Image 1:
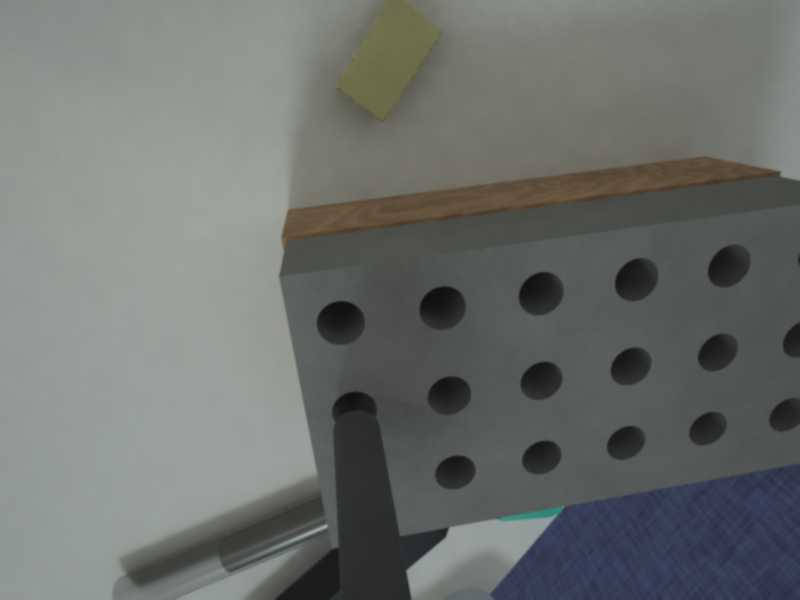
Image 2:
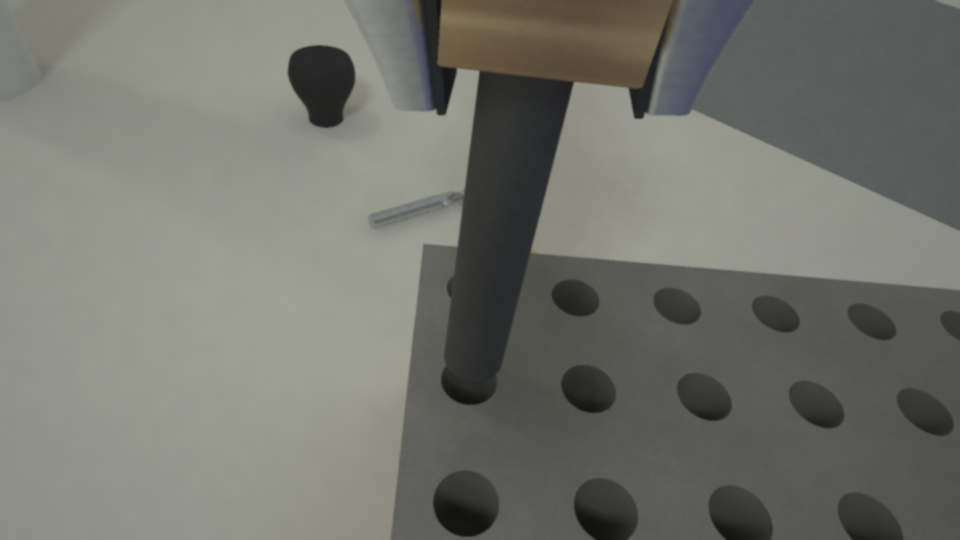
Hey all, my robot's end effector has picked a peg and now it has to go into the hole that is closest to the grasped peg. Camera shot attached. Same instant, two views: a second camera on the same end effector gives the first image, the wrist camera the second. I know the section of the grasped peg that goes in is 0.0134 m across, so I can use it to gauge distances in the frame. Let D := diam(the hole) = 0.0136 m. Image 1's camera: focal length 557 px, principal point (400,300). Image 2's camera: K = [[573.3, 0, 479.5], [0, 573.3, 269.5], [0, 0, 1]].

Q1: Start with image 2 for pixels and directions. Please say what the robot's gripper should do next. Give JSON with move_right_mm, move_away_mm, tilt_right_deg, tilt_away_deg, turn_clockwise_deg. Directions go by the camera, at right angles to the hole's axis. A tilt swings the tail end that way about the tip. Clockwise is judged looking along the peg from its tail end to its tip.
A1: {"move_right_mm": 0.0, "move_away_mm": 0.1, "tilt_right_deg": 0, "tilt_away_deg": 0, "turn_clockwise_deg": 0}

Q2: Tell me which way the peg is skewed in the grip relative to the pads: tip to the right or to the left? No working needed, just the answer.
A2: Left

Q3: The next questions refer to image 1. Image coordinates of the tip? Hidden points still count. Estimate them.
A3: (356,430)

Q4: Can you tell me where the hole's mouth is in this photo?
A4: (354,411)

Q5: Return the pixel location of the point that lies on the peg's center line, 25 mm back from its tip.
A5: (363,489)

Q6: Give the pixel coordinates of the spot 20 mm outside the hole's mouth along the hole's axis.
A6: (358,452)

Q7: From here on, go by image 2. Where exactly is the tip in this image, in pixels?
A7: (473,356)

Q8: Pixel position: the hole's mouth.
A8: (469,380)

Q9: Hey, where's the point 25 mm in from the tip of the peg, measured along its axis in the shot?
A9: (487,283)

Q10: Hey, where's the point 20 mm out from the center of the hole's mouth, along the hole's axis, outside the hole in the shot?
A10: (478,329)

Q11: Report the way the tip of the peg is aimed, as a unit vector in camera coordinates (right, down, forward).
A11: [-0.12, 0.68, 0.72]

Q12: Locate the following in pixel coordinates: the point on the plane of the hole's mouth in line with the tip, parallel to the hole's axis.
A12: (469,380)

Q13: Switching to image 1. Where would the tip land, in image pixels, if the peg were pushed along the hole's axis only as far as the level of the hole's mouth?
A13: (354,411)
